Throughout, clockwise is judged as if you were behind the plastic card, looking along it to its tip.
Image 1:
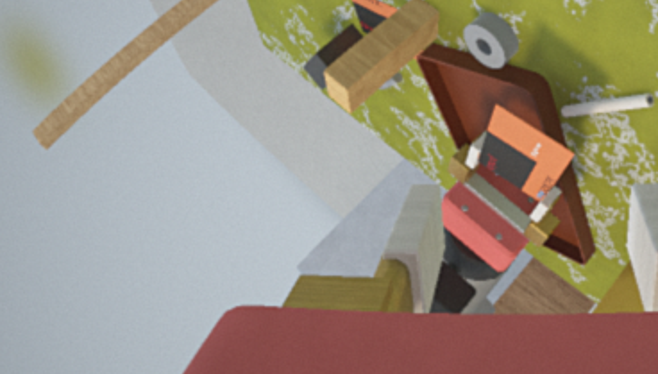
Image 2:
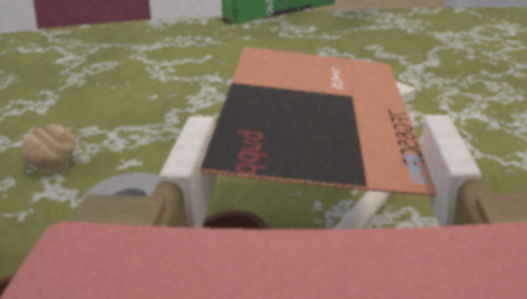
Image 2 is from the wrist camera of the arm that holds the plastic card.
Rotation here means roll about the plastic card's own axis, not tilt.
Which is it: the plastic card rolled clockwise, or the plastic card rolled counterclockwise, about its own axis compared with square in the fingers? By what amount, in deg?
7.4 deg clockwise
